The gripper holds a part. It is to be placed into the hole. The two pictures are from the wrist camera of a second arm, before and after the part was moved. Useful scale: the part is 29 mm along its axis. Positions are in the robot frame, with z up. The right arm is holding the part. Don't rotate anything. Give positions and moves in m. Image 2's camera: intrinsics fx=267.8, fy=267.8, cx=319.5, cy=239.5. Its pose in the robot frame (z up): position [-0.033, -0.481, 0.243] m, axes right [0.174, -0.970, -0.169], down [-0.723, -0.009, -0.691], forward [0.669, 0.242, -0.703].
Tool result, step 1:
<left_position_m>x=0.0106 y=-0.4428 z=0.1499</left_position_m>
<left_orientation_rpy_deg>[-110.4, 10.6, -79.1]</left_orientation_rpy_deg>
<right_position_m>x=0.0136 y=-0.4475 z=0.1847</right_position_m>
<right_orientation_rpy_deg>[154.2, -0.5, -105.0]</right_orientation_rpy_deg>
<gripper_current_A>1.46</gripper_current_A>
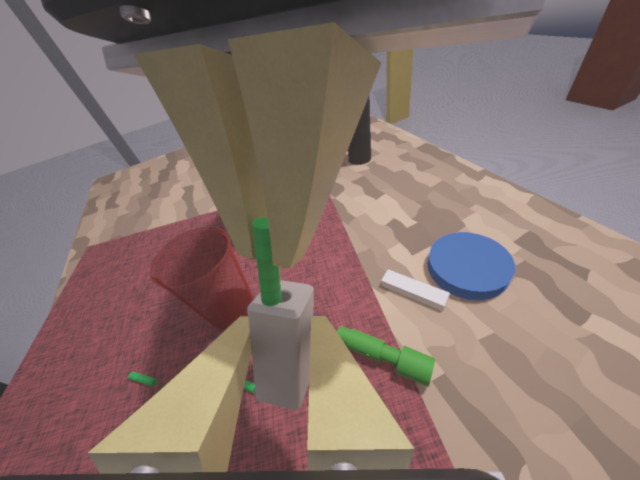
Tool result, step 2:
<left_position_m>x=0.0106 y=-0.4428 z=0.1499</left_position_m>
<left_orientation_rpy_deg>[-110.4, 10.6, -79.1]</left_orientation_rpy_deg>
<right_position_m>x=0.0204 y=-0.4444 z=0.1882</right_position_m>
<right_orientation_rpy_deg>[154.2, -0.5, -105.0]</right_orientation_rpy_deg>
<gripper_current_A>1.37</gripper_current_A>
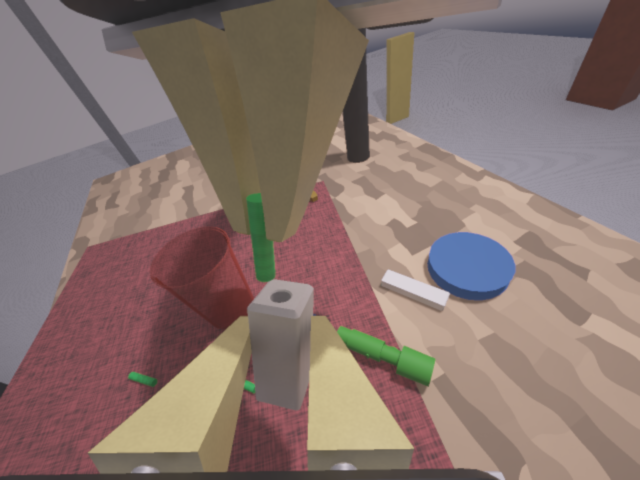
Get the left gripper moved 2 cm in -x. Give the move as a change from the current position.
x=-0.0200 y=0.0000 z=0.0000
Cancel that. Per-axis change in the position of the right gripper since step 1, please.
x=0.0068 y=0.0031 z=0.0035
